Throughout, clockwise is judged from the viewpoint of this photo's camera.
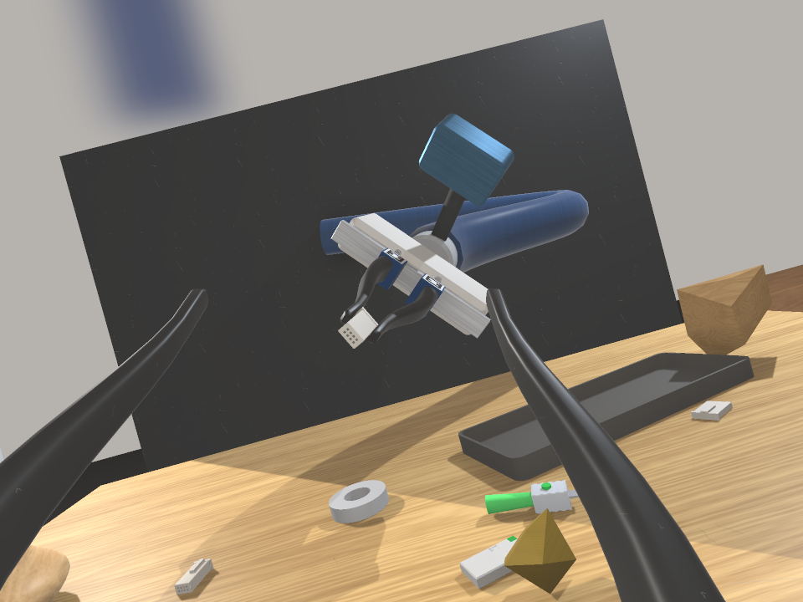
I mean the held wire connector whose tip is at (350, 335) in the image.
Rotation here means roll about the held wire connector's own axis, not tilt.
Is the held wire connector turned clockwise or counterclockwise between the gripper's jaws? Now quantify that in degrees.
clockwise, 15°
